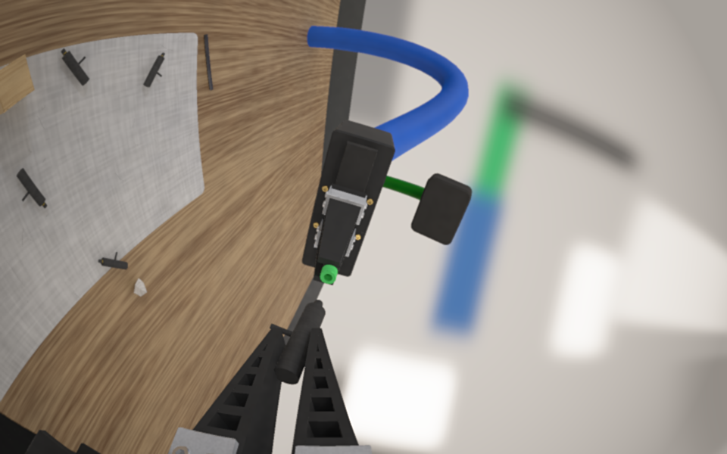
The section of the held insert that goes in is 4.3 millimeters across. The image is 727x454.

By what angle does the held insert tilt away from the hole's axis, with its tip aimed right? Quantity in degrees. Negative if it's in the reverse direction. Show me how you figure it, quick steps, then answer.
Tip at (319, 302)
30 mm back along its center line: (297, 350)
If it were straight, that would be at (307, 350)
The difference has a component of 9.5 px left
At about 2.68 px/mm, that's 9.5 / 2.68 = 3.5 mm
Its tail end leans asin(3.5 / 30) = 7° that way, so its tip points right
Answer: +7
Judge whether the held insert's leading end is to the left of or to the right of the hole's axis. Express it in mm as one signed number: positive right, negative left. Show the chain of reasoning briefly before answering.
Tip at (319, 302), hole at (328, 277)
Gap along the axis ≈ 28.4 mm
Pushed straight in, it lands at (327, 271)
Its miss has a component of 2.5 px left
Scale that way ≈ 1.82 px/mm
Offset = 2.5 / 1.82 = 1.4 mm
Answer: -1.4
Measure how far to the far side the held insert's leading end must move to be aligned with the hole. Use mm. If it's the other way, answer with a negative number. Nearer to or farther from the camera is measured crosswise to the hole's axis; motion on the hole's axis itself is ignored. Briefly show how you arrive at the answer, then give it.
Tip at (319, 302), hole at (328, 277)
Gap along the axis ≈ 28.4 mm
Pushed straight in, it lands at (327, 271)
Its miss has a component of 6.0 px to the near side
Scale that way ≈ 1.53 px/mm
Offset = 6.0 / 1.53 = 3.9 mm
Answer: +3.9
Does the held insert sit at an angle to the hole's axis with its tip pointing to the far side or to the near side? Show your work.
Tip at (319, 302)
30 mm back along its center line: (297, 350)
If it were straight, that would be at (307, 350)
The difference has a component of 3.1 px to the far side
At about 1.69 px/mm, that's 3.1 / 1.69 = 1.8 mm
Its tail end leans asin(1.8 / 30) = 3° that way, so its tip points to the near side
Answer: Near side
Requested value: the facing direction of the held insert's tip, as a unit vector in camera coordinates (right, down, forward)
[0.15, -0.39, 0.91]
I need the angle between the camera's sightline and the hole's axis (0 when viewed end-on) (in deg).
33
